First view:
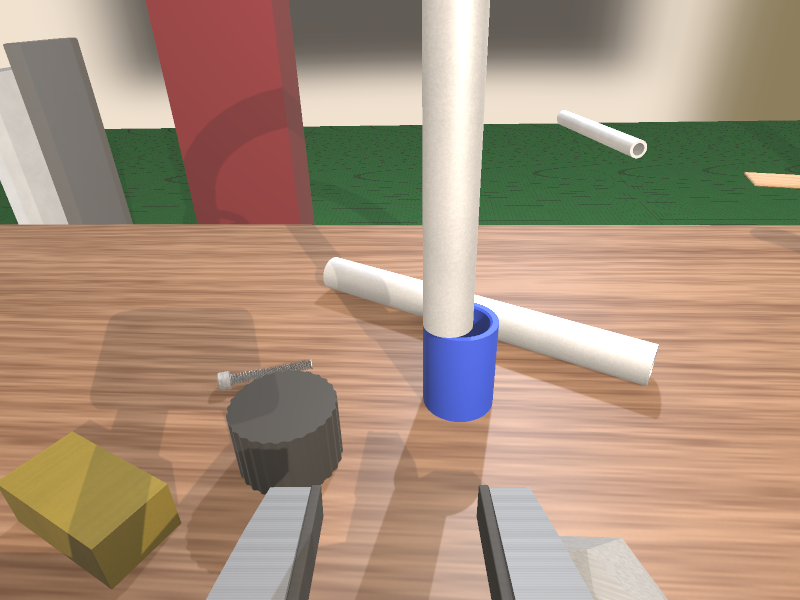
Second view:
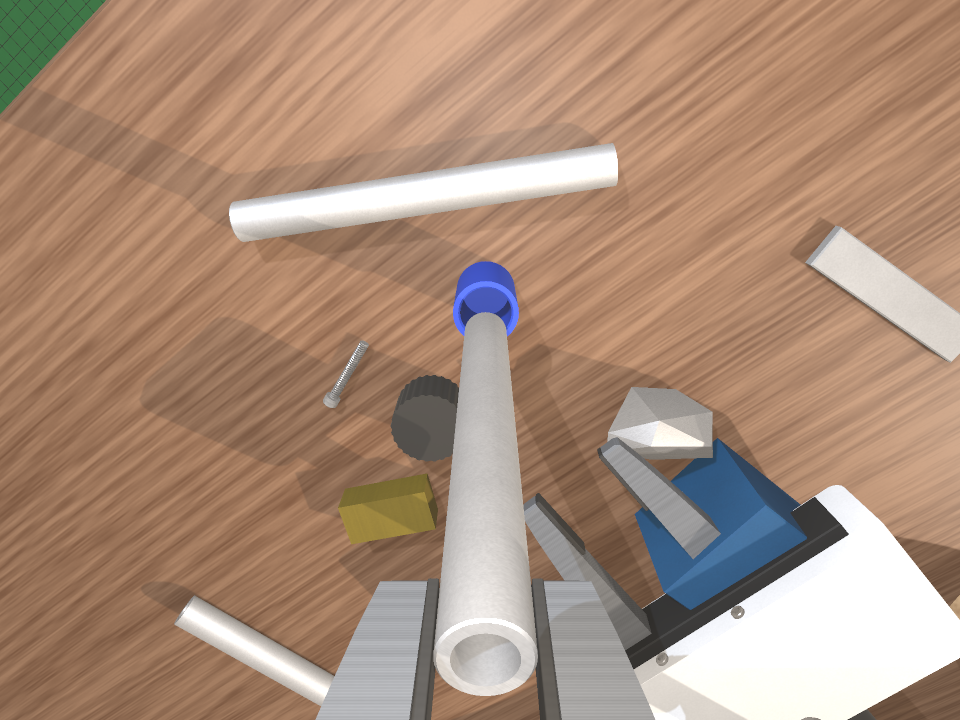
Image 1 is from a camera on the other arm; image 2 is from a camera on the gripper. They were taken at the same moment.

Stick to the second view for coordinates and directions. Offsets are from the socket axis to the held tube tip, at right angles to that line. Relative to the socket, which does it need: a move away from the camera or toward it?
toward
